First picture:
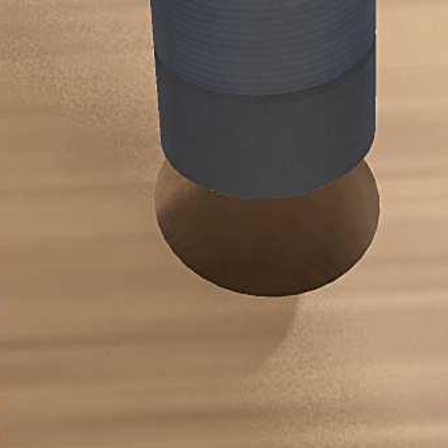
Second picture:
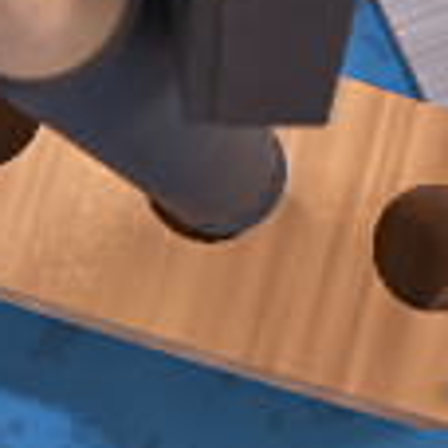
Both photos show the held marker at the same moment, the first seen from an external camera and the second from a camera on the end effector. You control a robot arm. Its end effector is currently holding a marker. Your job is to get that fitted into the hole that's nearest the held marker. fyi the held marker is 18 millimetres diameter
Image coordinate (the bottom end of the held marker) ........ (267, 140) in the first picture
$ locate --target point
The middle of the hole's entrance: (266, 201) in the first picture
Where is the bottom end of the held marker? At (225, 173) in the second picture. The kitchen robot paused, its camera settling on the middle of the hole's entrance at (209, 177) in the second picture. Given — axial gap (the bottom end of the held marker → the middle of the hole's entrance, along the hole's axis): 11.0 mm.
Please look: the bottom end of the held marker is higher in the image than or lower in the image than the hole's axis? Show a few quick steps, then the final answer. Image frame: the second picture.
Lower end at (225, 173), hole at (209, 177)
Gap along the axis ≈ 11.0 mm
Pushed straight in, it lands at (216, 186)
Its miss has a component of 9.2 px toward the bottom of the picture
Scale that way ≈ 6.52 px/mm
Offset = 9.2 / 6.52 = 1.4 mm
Answer: Lower

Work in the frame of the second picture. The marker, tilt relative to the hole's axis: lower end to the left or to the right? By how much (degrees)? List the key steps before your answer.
Lower end at (225, 173)
50 mm back along its center line: (135, 83)
If it were straight, that would be at (290, 87)
The difference has a component of 151.5 px to the left
At about 9.52 px/mm, that's 151.5 / 9.52 = 15.9 mm
Its top leans asin(15.9 / 50) = 19° that way, so its lower end points to the right
Answer: 19° right

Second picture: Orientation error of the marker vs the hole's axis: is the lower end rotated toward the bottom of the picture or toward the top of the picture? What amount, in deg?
1° down

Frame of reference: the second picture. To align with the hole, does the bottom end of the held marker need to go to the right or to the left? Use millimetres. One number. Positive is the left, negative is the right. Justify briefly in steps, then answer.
Lower end at (225, 173), hole at (209, 177)
Gap along the axis ≈ 11.0 mm
Pushed straight in, it lands at (216, 186)
Its miss has a component of 6.6 px to the right
Scale that way ≈ 6.54 px/mm
Offset = 6.6 / 6.54 = 1.0 mm
Answer: 1.0
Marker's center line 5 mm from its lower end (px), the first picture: (265, 91)
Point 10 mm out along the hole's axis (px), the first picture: (276, 134)
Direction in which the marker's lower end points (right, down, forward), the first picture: [0.10, 0.70, 0.71]
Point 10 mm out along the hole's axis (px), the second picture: (217, 165)
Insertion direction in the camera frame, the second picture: [0.01, 0.21, 0.98]
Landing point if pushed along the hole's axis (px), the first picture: (256, 214)
